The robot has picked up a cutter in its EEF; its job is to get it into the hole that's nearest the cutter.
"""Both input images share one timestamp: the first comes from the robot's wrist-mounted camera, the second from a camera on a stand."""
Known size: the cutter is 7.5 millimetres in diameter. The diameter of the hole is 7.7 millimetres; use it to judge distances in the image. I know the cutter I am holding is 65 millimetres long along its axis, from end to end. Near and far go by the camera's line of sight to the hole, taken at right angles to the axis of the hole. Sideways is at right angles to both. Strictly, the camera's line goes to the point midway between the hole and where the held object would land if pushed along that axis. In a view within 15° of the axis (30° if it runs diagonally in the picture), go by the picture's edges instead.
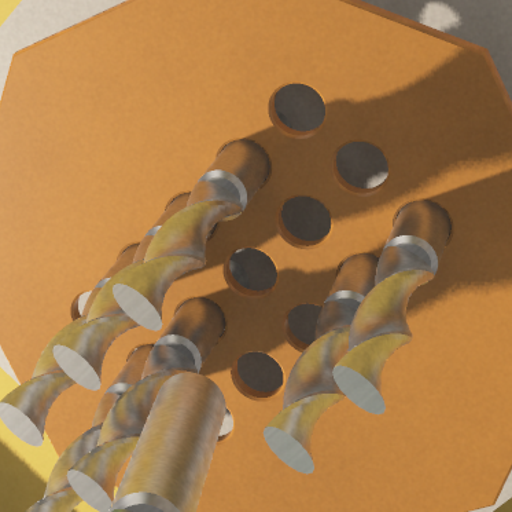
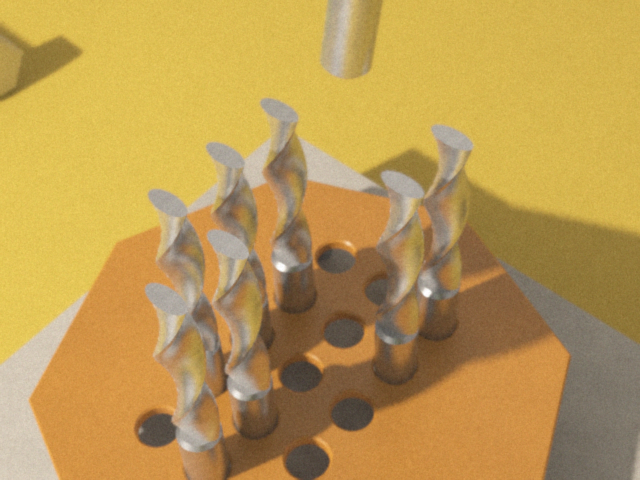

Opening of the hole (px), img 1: (304, 222)
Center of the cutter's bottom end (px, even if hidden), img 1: (192, 402)
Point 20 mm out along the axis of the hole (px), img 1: (271, 277)
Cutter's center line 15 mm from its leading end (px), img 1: (170, 463)
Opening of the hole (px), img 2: (344, 329)
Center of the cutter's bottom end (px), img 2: (345, 65)
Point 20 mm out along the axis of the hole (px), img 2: (342, 263)
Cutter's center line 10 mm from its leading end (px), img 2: (354, 6)
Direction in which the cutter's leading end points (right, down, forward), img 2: [-0.11, 0.69, 0.72]
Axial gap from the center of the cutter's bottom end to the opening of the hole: 61.5 mm
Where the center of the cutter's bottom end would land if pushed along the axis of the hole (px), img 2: (350, 312)
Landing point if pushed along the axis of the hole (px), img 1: (312, 198)
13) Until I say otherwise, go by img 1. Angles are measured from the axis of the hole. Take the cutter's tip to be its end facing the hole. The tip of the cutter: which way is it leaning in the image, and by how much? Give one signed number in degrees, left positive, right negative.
5°
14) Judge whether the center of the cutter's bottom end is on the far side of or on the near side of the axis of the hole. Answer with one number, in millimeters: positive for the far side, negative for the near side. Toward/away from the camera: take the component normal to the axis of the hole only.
-3.9
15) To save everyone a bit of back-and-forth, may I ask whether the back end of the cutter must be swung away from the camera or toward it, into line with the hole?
Away
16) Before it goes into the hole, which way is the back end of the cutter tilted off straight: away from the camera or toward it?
The back end is tilted 9° toward the camera.
